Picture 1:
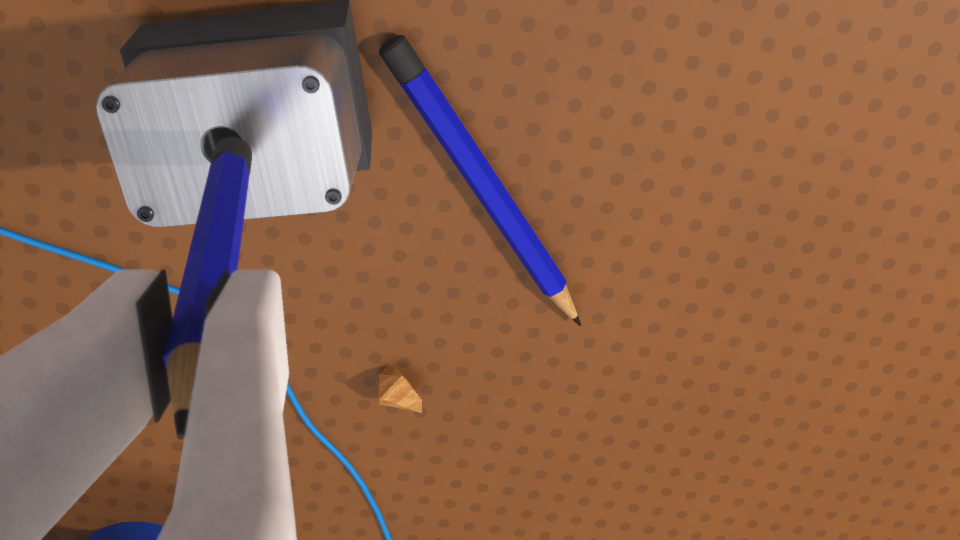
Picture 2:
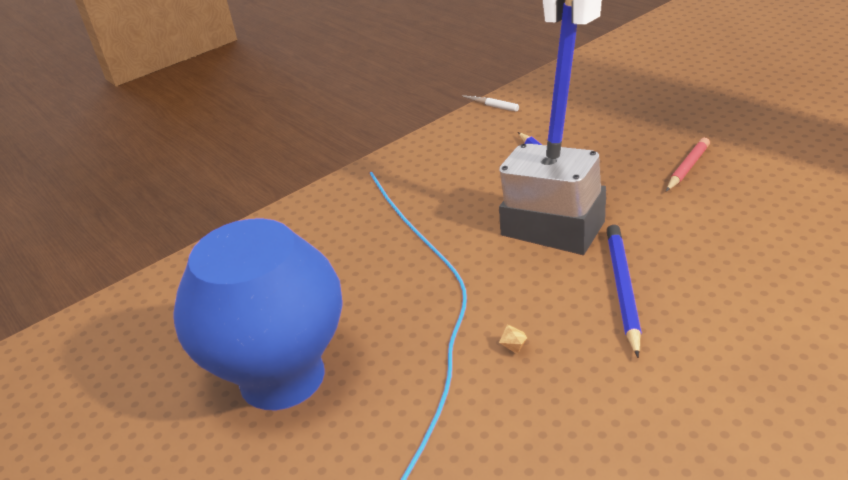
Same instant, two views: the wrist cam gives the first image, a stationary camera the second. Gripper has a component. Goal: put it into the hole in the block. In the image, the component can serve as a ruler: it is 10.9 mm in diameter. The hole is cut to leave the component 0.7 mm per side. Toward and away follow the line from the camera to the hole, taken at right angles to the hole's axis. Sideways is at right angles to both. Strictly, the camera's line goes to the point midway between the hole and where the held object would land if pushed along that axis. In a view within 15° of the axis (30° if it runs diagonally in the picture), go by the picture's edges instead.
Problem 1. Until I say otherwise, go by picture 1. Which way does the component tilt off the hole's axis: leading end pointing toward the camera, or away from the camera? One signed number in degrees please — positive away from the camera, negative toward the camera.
9
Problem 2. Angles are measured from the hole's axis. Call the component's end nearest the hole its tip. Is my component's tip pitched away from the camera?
Yes.
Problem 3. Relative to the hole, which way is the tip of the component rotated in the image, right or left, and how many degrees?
Left, 6 degrees
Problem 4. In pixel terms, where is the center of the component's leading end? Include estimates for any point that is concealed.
(233, 153)
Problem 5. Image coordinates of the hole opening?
(223, 147)
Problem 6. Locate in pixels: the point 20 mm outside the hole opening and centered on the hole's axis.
(206, 175)
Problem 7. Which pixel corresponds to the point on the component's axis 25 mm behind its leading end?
(227, 183)
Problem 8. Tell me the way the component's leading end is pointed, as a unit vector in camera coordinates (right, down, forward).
[-0.17, -0.43, 0.89]
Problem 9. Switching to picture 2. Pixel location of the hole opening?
(548, 160)
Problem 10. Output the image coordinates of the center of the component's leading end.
(552, 156)
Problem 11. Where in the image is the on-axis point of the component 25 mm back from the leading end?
(556, 127)
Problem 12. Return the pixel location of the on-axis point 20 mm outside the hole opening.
(546, 137)
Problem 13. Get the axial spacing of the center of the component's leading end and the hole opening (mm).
4.7
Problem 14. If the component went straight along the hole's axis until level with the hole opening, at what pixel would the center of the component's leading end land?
(553, 161)
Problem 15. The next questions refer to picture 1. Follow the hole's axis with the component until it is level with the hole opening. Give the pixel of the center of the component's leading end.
(236, 147)
